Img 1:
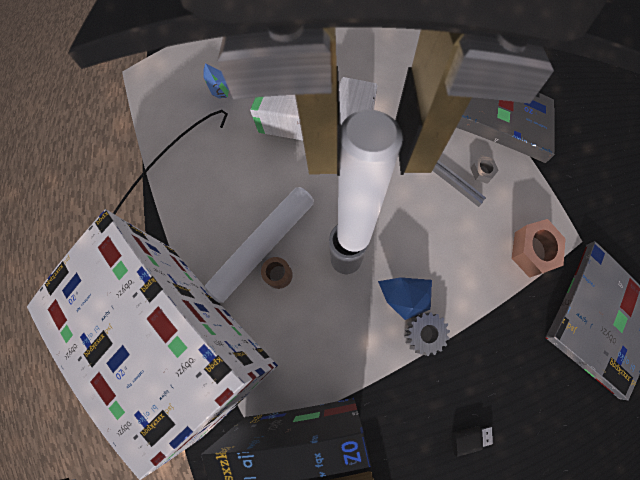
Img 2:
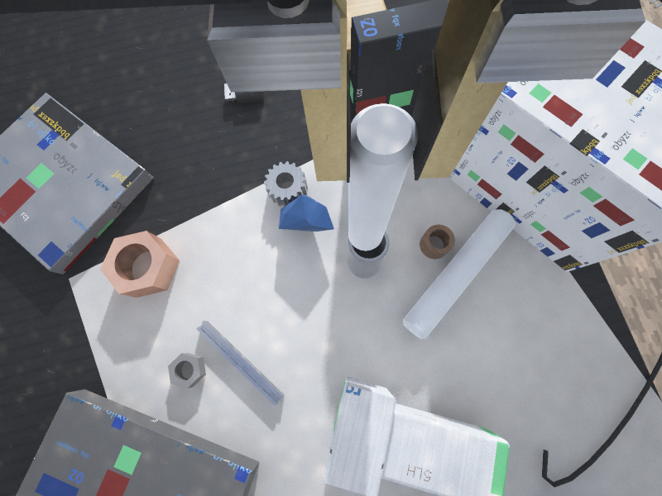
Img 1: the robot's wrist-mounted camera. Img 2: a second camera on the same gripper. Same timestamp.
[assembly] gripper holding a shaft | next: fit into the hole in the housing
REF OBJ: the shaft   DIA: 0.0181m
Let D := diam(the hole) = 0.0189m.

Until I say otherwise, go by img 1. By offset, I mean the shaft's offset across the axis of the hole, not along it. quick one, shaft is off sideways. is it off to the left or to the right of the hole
to the right
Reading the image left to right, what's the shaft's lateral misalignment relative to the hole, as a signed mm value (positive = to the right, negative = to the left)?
+2.6 mm
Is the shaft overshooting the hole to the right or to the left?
right
